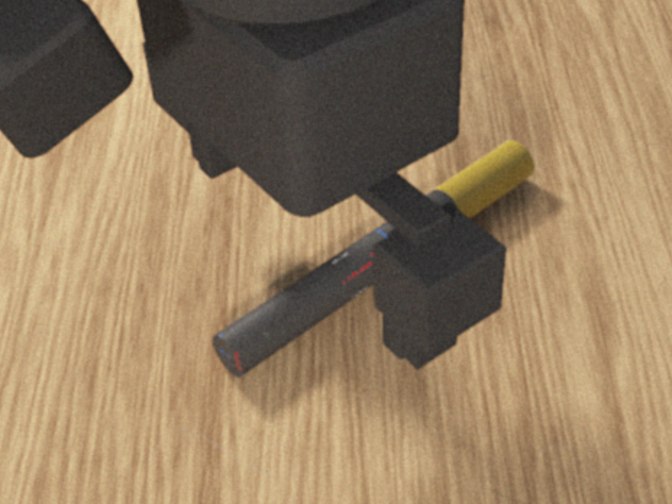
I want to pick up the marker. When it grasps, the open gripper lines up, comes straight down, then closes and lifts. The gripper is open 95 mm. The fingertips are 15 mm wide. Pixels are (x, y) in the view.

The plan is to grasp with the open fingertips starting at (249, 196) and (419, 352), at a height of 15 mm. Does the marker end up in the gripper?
No
